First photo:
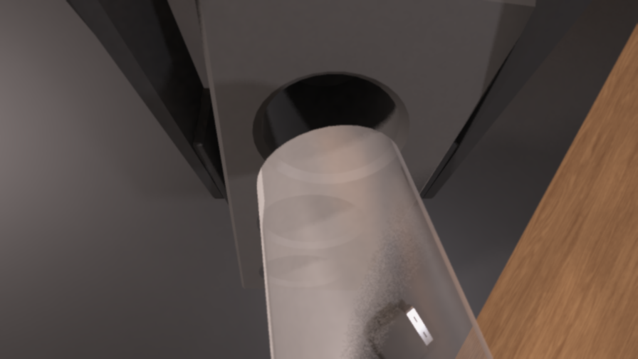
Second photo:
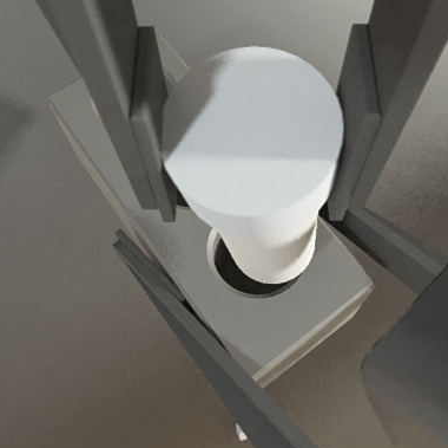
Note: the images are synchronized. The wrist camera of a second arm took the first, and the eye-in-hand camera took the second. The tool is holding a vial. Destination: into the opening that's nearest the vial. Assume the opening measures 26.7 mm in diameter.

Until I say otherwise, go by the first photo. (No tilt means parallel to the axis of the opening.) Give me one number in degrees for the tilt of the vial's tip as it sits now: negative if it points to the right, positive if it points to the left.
+9°
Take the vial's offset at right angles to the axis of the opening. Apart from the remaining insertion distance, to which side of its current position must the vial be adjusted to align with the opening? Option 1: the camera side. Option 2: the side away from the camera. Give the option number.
2
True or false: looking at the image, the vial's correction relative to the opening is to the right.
True
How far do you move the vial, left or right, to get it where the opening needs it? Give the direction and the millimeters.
0.6 mm right
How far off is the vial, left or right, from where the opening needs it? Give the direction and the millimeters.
0.6 mm left
